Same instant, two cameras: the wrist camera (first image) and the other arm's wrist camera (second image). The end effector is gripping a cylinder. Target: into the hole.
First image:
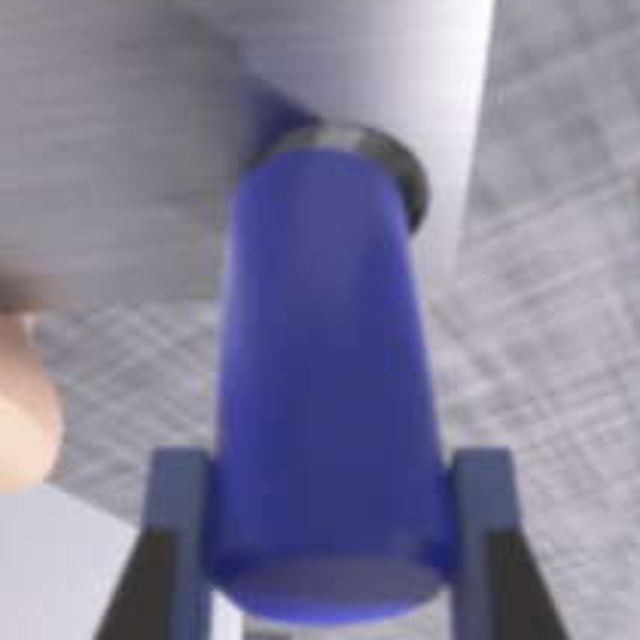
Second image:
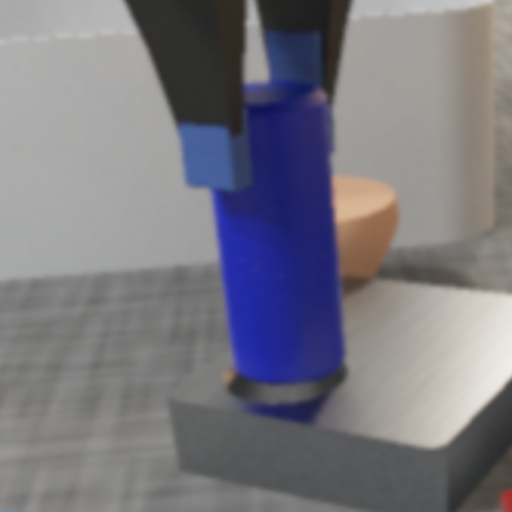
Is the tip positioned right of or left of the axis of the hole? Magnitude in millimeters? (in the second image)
1.6 mm right

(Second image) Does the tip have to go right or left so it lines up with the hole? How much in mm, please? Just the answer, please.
1.6 mm left

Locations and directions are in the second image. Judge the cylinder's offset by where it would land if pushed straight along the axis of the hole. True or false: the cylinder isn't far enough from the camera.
False

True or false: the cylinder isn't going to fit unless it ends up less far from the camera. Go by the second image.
True

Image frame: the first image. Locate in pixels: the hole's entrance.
(335,202)

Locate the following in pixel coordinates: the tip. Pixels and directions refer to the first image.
(315,209)

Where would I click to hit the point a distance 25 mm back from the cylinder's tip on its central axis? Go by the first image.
(321,331)

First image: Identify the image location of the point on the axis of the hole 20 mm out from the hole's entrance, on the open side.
(342,294)

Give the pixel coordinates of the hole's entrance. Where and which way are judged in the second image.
(285,375)

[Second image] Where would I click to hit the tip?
(290,365)

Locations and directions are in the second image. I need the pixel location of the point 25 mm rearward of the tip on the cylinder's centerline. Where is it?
(280,262)

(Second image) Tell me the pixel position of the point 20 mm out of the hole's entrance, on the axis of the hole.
(276,293)

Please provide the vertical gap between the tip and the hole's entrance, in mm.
1.3

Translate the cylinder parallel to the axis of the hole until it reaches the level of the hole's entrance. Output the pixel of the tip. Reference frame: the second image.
(291,370)

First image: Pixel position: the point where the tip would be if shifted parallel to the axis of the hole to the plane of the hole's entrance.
(315,204)
